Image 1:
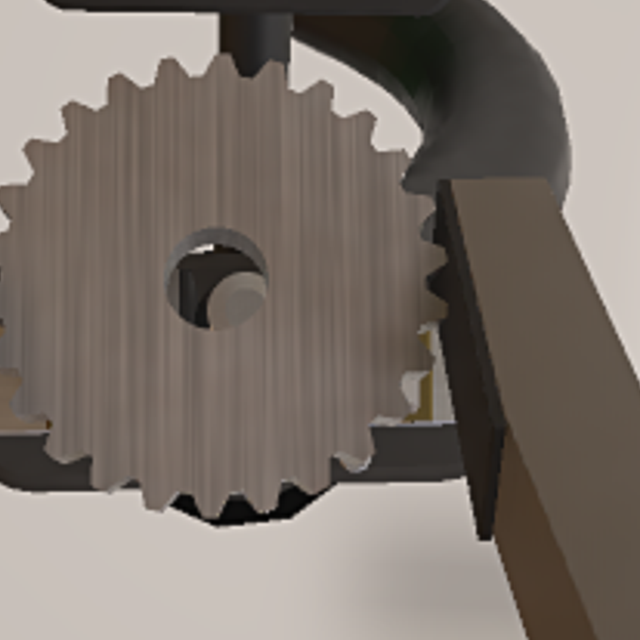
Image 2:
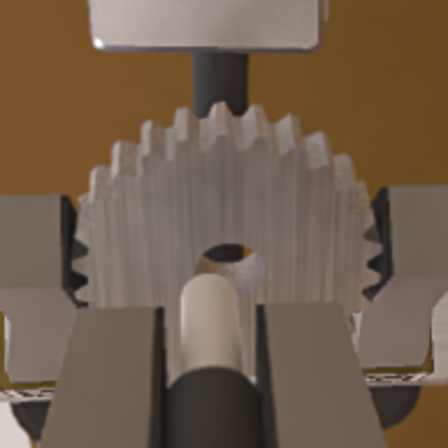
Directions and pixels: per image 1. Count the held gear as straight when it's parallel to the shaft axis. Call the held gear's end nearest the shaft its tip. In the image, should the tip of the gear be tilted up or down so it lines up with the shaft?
up
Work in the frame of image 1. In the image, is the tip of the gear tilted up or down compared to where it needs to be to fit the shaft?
down
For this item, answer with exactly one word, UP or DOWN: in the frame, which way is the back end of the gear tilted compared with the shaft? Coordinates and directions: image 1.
UP
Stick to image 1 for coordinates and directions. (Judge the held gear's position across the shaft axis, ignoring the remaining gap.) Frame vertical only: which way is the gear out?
Toward the top
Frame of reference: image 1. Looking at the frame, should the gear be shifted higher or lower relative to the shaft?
Lower
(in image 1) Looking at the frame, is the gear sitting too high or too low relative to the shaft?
Too high
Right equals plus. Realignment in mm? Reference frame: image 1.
2.3 mm
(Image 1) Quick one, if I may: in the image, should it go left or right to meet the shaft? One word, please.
right
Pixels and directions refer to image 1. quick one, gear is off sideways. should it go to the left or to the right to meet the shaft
to the right
